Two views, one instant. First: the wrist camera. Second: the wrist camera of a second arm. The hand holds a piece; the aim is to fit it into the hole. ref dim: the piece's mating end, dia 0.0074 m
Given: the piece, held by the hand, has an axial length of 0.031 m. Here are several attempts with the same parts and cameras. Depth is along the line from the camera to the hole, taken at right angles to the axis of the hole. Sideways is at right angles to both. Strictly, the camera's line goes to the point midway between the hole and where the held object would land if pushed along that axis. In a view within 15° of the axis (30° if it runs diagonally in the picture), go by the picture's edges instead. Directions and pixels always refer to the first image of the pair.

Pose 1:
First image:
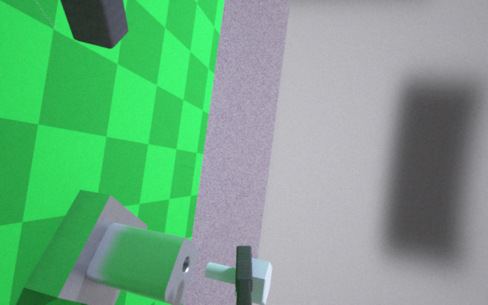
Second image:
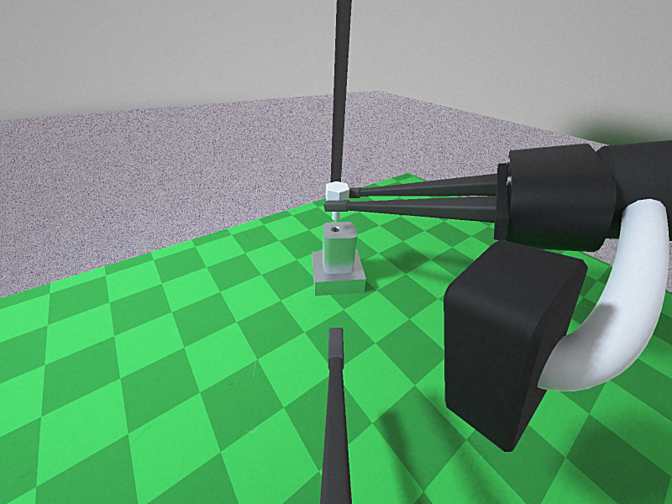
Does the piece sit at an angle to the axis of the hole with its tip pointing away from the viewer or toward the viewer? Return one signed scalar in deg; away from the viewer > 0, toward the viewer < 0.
0

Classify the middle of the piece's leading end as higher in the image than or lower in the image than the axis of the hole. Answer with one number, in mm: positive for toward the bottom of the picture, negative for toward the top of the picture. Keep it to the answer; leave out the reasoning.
0

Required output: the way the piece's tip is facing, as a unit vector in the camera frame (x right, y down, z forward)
[-0.96, -0.12, 0.26]

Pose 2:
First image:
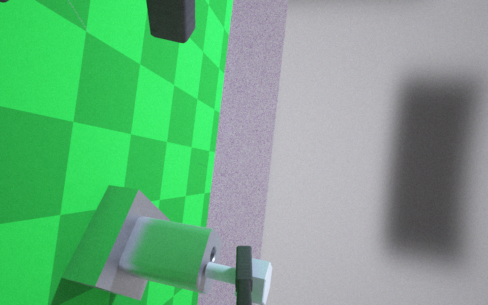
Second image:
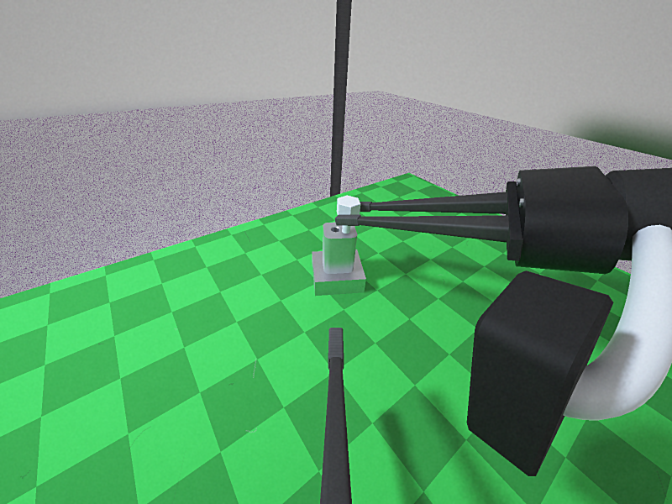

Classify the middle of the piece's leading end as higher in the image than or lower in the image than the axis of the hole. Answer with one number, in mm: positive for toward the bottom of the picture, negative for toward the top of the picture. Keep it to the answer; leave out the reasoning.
8

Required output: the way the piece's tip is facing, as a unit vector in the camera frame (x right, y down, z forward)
[-0.96, -0.12, 0.26]

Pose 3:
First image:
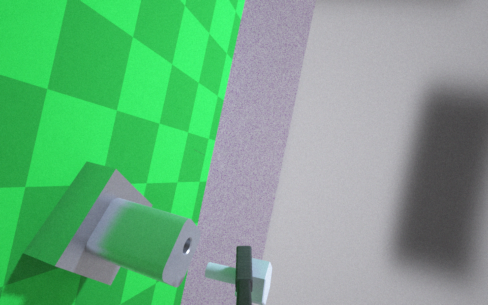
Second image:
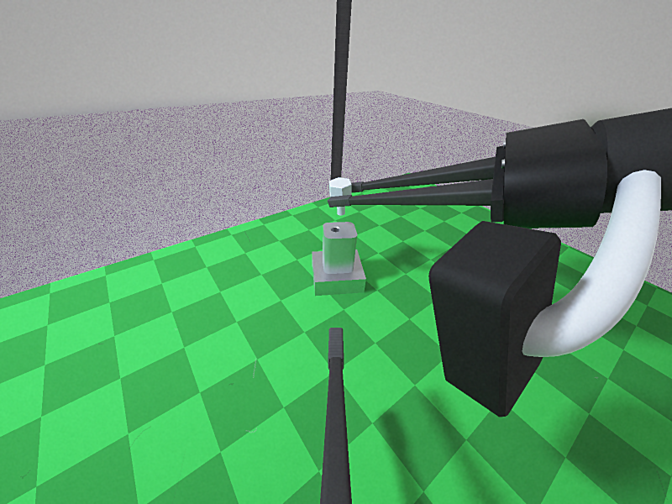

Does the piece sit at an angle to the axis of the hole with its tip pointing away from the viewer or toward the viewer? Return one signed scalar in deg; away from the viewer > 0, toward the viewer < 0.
-1

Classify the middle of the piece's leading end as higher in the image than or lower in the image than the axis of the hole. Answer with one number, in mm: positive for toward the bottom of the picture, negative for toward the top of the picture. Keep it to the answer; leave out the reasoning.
7

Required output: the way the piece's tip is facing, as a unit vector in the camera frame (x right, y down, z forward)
[-0.96, -0.12, 0.26]

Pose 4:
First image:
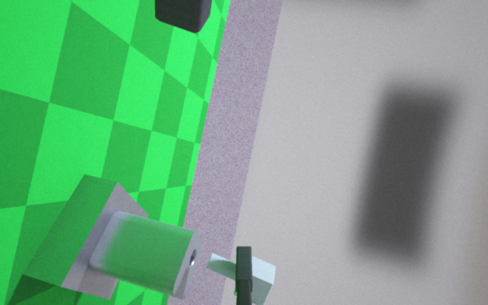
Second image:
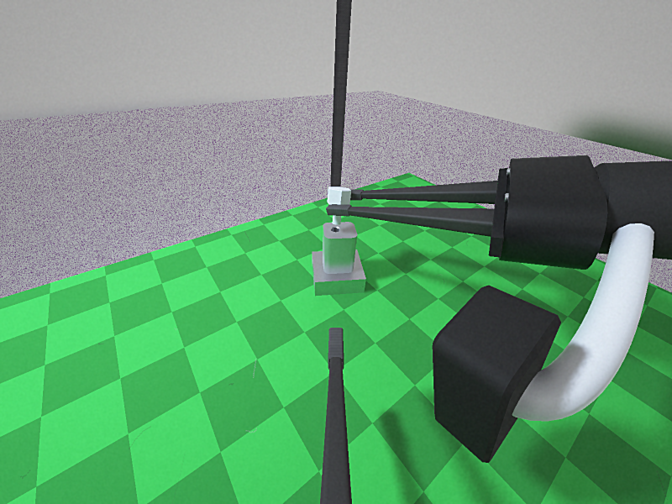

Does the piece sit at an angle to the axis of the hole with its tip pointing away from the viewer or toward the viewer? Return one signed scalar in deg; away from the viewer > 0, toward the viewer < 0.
-16

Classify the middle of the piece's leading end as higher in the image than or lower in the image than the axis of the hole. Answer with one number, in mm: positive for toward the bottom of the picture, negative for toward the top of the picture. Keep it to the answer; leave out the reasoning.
-1

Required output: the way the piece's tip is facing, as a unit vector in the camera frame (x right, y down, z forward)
[-0.91, -0.41, -0.02]

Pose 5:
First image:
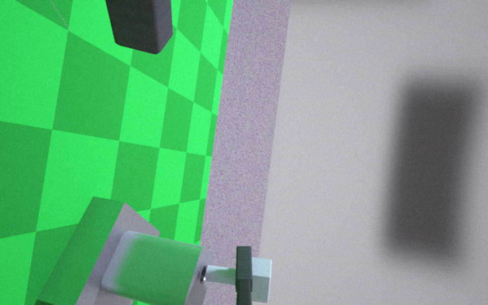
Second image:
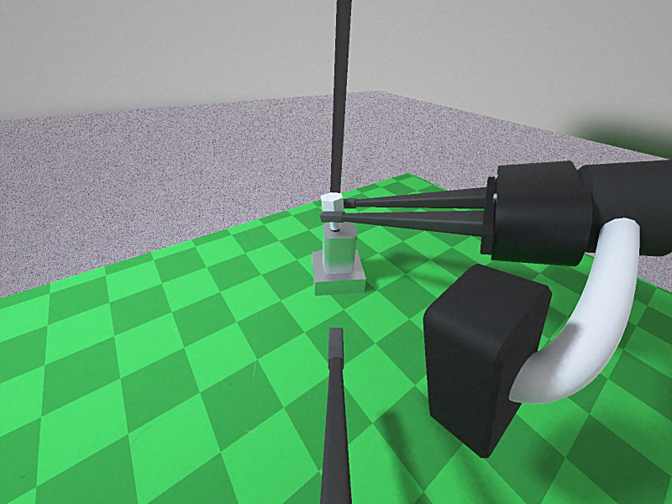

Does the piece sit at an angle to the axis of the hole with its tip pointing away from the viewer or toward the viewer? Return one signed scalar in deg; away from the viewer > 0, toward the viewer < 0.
-9

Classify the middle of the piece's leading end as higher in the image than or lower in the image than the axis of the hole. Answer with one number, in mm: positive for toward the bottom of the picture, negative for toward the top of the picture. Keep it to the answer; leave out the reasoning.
-1

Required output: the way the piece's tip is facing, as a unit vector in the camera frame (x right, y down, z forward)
[-0.99, -0.09, 0.09]
